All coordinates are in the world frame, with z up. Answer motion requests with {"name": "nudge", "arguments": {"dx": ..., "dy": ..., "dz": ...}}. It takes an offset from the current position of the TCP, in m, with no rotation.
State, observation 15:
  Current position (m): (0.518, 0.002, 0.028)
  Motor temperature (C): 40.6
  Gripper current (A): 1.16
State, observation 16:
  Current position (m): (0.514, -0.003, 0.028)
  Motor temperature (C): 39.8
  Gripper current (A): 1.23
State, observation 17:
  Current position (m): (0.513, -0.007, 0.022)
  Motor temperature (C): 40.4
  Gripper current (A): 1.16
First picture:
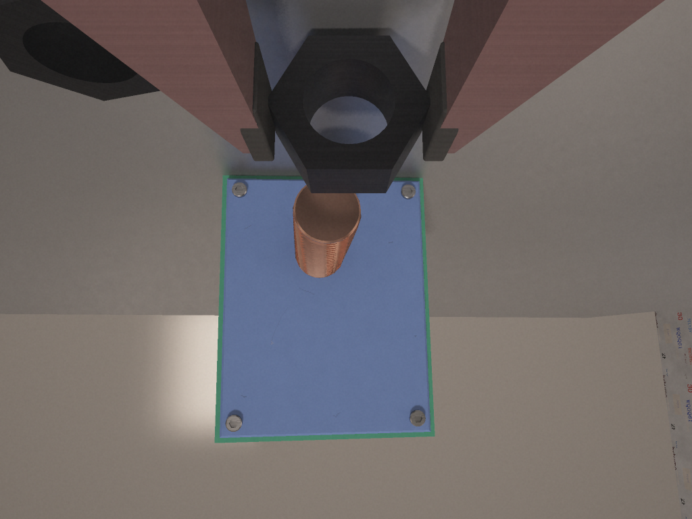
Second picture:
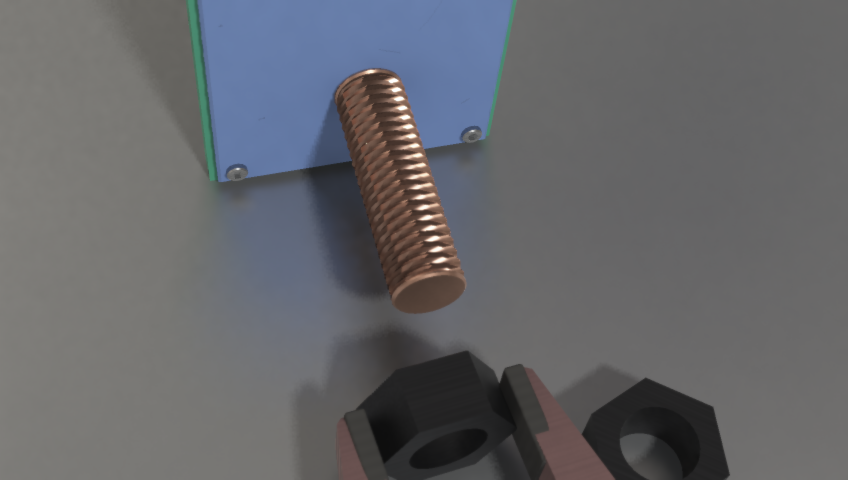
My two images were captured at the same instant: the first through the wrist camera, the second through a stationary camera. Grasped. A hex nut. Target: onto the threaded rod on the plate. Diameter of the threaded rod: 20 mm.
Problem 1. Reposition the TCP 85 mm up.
{"name": "nudge", "arguments": {"dx": 0.000, "dy": 0.000, "dz": 0.085}}
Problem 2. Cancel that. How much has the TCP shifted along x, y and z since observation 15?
(-0.005, -0.009, -0.006)
